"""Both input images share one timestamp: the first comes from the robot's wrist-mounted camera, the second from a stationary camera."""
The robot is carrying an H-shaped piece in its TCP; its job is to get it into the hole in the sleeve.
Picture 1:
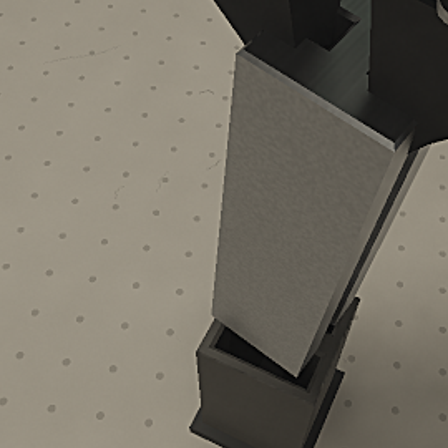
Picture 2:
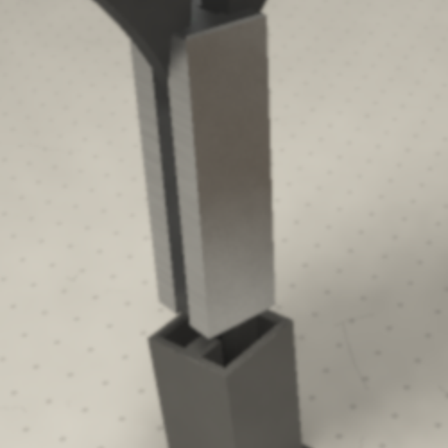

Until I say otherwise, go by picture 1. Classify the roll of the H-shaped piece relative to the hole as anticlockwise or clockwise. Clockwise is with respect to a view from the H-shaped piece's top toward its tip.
clockwise
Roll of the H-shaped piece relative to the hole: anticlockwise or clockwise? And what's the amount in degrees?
11° clockwise
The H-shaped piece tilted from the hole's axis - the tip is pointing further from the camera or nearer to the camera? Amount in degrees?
1° further
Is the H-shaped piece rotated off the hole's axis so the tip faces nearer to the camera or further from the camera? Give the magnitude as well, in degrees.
1° further
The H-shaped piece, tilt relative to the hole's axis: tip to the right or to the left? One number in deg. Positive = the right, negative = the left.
-4
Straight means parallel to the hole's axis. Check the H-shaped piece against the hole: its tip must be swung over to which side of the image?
Right
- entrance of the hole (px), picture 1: (280, 323)
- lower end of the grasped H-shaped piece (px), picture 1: (283, 308)
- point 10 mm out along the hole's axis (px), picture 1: (283, 306)
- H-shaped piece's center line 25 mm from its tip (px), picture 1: (297, 261)
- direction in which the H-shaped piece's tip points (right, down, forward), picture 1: [-0.13, 0.52, 0.84]
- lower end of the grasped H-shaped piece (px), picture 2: (217, 305)
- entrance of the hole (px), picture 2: (220, 328)
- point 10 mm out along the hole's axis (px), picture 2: (216, 302)
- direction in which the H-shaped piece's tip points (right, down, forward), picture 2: [0.03, 0.82, 0.57]
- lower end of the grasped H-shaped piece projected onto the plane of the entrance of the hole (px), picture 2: (220, 327)
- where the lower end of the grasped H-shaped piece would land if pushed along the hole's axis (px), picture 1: (281, 323)
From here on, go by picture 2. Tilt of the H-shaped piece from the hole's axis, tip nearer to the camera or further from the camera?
nearer
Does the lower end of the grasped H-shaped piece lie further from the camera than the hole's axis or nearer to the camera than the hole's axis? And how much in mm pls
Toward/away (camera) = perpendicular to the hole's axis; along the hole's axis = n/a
0 mm
